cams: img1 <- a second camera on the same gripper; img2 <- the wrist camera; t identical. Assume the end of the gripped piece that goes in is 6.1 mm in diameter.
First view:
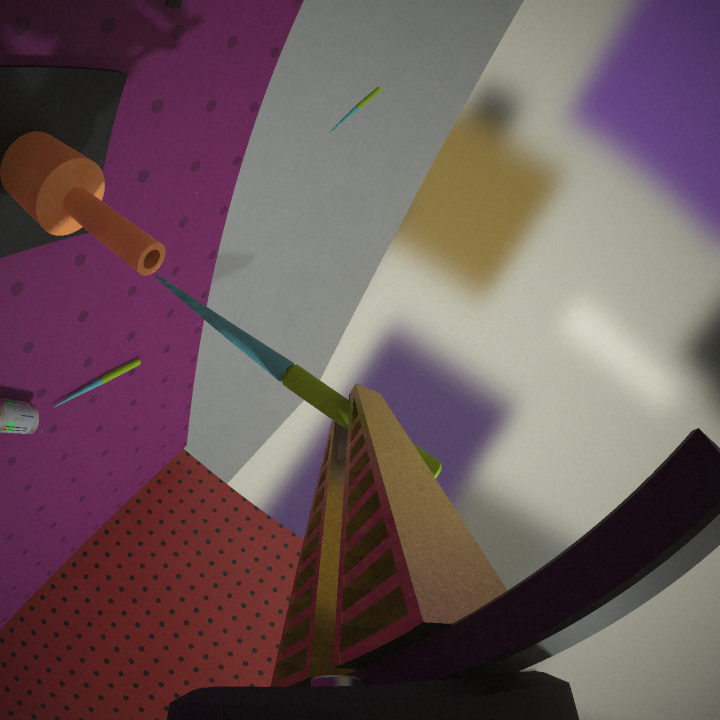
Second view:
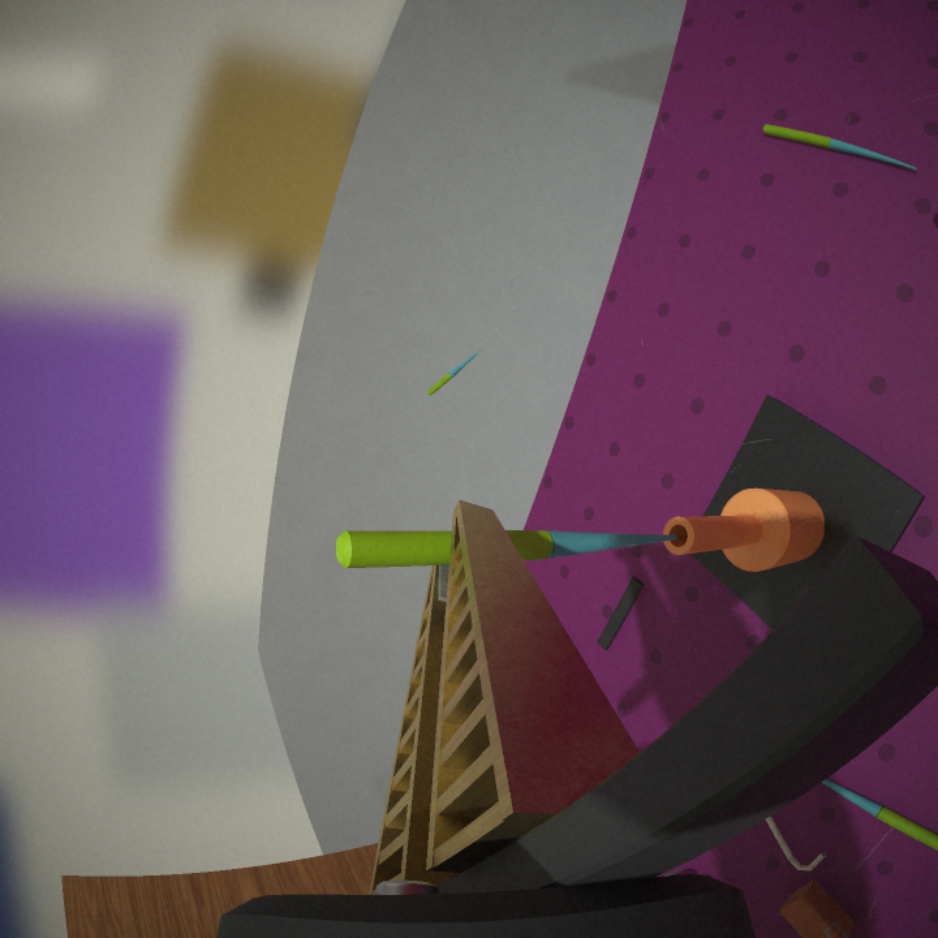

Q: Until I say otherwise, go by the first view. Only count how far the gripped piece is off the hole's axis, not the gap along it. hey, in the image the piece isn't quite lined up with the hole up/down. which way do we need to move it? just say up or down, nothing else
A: up

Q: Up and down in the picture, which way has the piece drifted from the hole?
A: Down

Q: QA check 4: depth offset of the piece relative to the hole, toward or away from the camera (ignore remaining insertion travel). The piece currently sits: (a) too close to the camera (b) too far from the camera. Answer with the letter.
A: a
